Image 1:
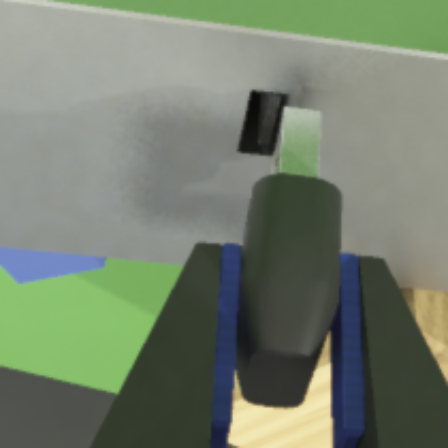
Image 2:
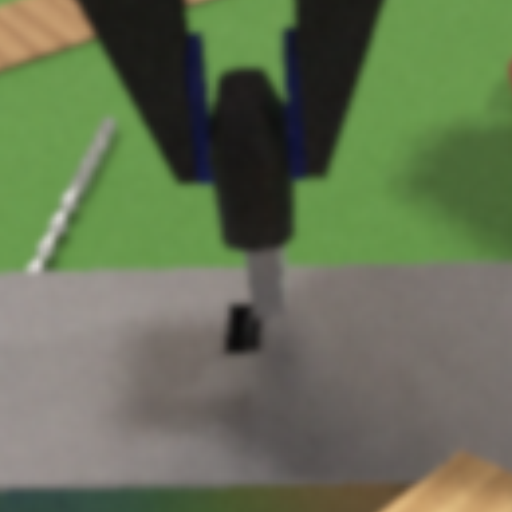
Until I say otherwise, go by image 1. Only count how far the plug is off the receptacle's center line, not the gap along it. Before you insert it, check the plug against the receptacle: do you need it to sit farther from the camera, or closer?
Farther
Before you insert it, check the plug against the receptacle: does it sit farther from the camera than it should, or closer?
Closer
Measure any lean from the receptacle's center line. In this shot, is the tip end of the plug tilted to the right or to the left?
It's tilted to the right.
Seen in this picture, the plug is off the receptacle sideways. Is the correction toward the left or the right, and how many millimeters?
Toward the left, 4.2 mm
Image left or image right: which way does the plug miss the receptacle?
Image right
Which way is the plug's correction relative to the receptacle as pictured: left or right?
Left
